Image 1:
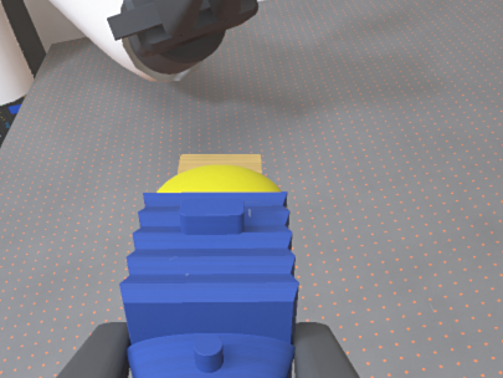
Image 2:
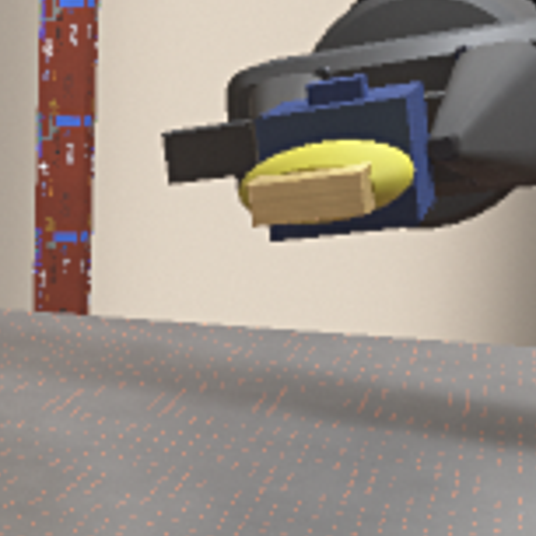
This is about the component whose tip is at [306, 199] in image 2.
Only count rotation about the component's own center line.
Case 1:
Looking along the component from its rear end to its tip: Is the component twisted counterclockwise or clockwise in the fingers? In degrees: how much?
0°
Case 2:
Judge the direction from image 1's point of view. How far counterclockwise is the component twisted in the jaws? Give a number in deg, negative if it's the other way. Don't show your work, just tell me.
0
